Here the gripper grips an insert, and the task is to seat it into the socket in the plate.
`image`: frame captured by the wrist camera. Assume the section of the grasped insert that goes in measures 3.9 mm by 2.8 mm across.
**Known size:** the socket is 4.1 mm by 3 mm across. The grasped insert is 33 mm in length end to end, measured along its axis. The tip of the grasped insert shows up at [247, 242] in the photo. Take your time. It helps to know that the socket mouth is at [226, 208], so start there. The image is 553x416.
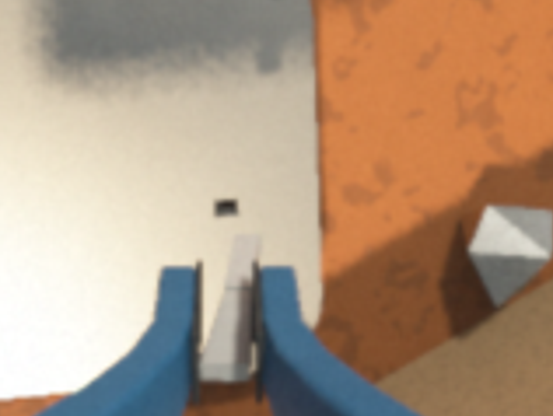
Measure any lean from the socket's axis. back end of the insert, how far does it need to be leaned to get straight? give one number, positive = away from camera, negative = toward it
-3°
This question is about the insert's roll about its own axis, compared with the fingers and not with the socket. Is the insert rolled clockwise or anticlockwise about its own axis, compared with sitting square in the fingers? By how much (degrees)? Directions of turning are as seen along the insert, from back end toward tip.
Hard to tell from this view: somewhere between 23° clockwise and 18° anticlockwise. I'd look again from closer, or from another side.
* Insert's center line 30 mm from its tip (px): [226, 356]
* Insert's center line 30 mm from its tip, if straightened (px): [279, 328]
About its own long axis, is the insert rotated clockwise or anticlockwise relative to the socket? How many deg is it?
Can't tell exactly from this view: probably between 22° clockwise and 18° anticlockwise. A closer look or another angle would help.
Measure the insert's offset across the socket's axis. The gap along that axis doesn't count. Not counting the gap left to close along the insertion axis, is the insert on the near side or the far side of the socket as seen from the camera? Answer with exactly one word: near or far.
near
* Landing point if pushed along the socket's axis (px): [225, 182]
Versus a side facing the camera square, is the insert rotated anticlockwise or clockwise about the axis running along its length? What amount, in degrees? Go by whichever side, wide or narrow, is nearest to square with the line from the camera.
Can't tell exactly from this view: probably between 11° clockwise and 29° anticlockwise. I'd look again from closer, or from another side.
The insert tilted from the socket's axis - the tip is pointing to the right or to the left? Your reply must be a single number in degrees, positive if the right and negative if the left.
14
